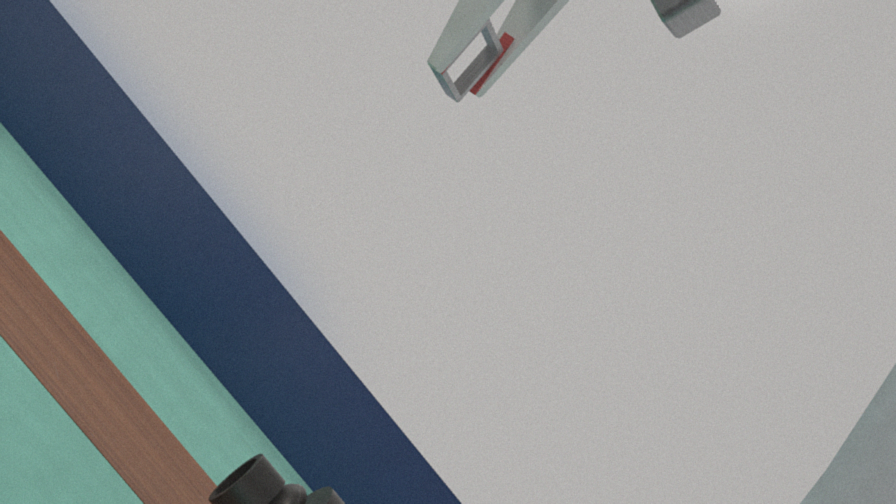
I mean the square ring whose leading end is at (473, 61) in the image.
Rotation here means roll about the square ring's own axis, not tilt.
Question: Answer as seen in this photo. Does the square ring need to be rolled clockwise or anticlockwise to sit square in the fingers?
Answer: Anticlockwise
